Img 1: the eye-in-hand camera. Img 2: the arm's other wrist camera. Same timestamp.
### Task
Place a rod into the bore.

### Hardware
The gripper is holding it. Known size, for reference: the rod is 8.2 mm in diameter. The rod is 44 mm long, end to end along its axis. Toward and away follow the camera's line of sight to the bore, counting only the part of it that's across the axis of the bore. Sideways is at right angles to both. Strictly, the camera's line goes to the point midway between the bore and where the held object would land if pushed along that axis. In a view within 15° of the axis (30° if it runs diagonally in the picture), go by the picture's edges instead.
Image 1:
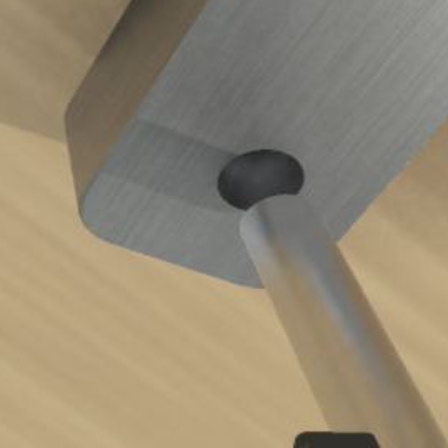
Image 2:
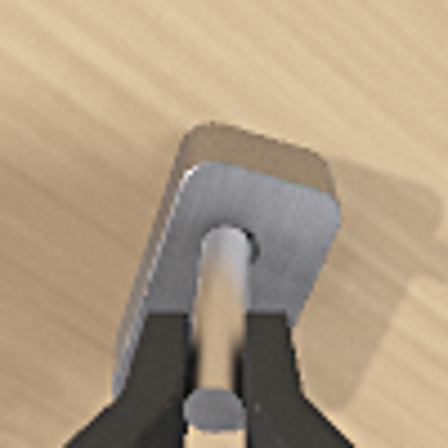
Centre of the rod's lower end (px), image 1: (279,222)
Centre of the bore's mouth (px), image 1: (260,181)
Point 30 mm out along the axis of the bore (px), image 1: (364,437)
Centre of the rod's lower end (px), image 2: (225,247)
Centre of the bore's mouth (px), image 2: (233,249)
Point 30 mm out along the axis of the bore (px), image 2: (242,351)
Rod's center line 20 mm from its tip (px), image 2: (220,313)
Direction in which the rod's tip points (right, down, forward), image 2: [0.01, -0.58, 0.82]
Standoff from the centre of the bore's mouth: 4 mm
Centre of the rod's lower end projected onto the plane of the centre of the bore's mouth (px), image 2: (225,237)
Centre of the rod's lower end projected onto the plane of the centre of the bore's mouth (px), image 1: (269,199)

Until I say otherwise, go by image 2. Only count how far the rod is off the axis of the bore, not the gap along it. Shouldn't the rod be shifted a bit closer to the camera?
No

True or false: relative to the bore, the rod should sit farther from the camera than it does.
True

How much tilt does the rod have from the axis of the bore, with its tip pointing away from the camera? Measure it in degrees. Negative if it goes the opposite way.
0.7

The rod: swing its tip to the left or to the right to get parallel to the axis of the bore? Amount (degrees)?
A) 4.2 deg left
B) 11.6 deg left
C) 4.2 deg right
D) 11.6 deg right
A

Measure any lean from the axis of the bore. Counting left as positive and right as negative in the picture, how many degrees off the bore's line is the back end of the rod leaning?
4.2°

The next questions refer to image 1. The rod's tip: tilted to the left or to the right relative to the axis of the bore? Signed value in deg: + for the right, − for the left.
-3.6

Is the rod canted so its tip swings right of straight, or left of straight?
Left
